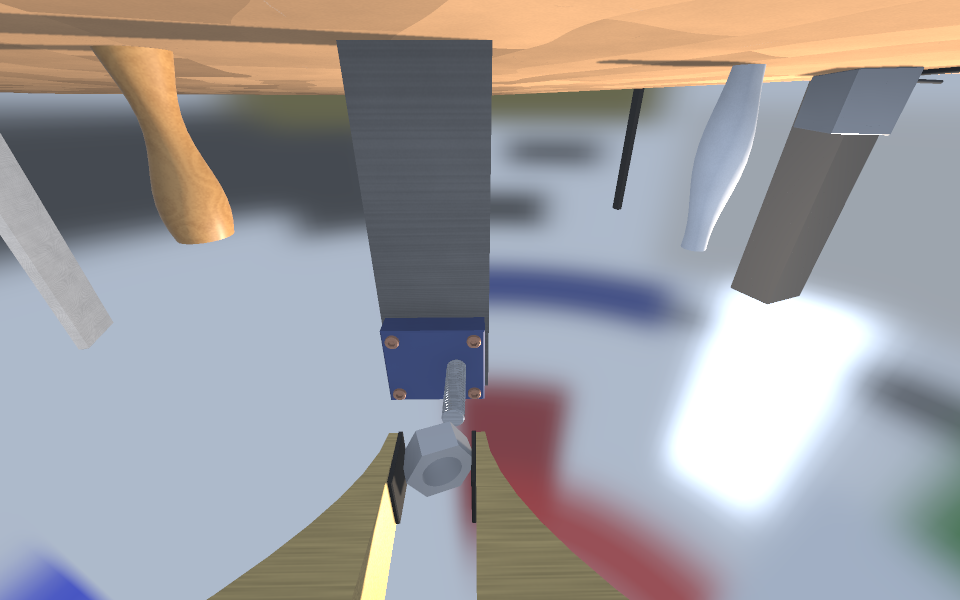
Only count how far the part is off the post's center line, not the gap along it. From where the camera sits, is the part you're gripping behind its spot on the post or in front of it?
In front
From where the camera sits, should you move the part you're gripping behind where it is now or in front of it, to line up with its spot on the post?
Behind
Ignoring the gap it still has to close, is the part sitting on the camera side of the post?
Yes
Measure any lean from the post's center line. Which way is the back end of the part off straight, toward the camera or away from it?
Toward the camera, by 3.1°.
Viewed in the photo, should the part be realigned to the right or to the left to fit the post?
Right
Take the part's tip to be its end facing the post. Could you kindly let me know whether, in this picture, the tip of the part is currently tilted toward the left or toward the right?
The tip is tilted toward the left.
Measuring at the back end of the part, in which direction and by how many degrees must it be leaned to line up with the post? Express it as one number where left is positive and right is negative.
+18.9°
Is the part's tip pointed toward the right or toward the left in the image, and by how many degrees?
Toward the left, 18.9°
